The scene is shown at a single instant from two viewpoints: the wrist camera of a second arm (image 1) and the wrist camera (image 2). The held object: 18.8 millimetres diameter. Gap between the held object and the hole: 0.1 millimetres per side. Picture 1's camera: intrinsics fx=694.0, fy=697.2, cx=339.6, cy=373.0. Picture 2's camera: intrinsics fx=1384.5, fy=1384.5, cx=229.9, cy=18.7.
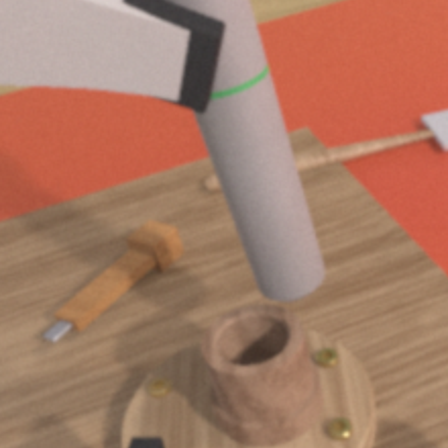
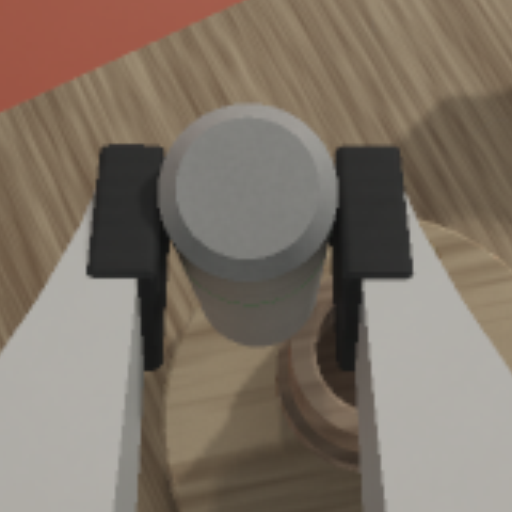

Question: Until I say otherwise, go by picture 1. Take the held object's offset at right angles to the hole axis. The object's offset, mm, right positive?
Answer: 14 mm
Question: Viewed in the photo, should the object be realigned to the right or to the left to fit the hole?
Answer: Left
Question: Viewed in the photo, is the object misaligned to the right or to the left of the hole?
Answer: Right
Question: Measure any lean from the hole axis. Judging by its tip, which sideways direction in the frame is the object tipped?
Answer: Right
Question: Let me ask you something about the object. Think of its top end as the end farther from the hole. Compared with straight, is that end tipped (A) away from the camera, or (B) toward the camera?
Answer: A
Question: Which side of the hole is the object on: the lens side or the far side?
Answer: the far side
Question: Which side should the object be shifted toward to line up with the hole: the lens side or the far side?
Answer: the lens side
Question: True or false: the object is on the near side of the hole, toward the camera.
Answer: False
